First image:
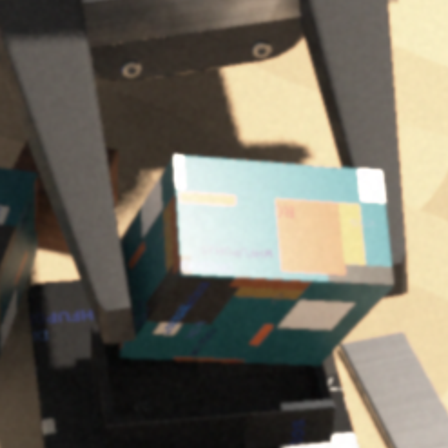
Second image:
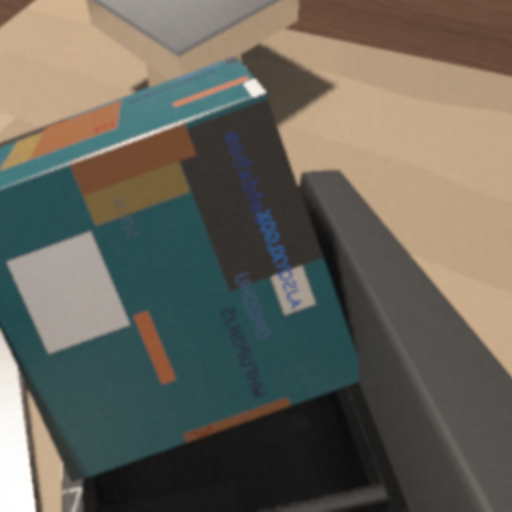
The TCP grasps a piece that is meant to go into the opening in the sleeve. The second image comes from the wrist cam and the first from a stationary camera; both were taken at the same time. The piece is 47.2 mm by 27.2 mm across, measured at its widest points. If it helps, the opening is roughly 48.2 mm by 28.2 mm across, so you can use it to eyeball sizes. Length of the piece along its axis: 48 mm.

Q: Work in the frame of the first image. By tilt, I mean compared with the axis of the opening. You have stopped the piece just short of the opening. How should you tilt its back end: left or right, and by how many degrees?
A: Left, 16°
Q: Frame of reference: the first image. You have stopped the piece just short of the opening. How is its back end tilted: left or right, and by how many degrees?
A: Right, 16°
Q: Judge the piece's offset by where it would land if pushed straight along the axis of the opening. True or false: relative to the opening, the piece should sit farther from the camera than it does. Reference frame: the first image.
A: True
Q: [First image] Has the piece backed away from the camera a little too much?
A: No
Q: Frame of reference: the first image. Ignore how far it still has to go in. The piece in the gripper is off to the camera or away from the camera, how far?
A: To the camera, 0.9 mm.
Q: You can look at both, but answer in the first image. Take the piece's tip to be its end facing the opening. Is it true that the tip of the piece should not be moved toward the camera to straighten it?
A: No
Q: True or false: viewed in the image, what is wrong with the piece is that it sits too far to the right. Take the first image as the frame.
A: True
